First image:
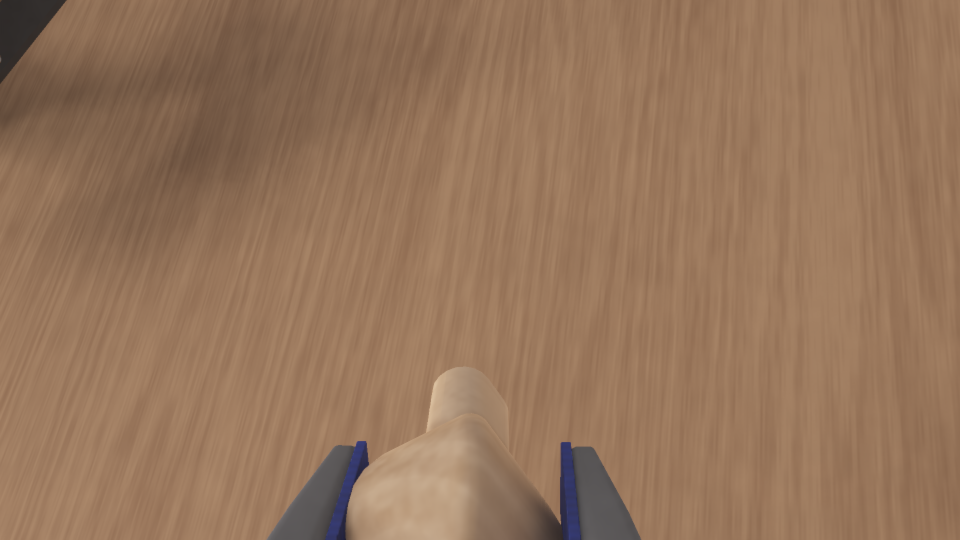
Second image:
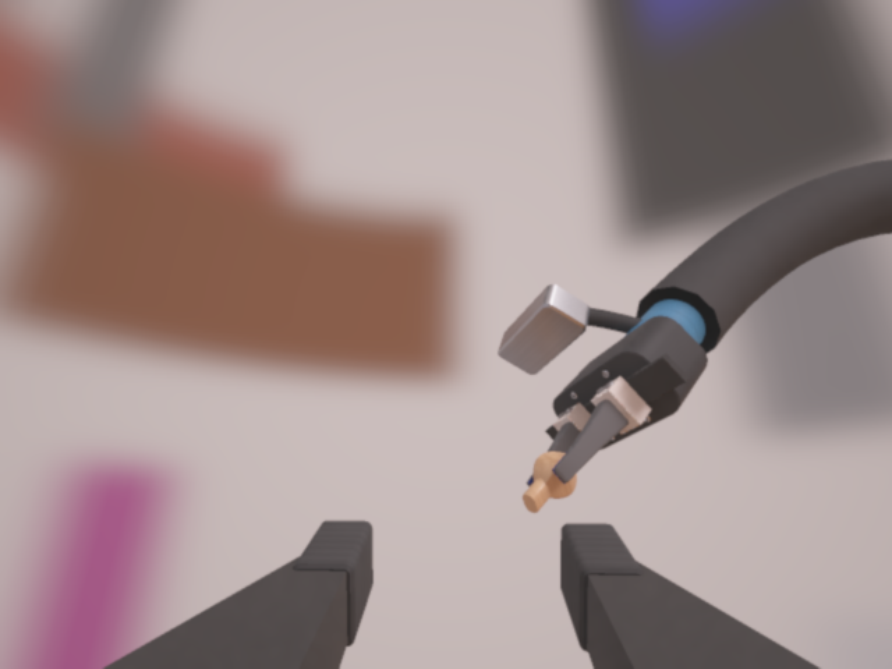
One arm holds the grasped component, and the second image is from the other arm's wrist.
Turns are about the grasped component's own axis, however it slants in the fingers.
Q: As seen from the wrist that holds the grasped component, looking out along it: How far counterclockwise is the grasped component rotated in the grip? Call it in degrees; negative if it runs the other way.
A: 30

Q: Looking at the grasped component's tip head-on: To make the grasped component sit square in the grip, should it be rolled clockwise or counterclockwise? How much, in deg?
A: Counterclockwise, 30°
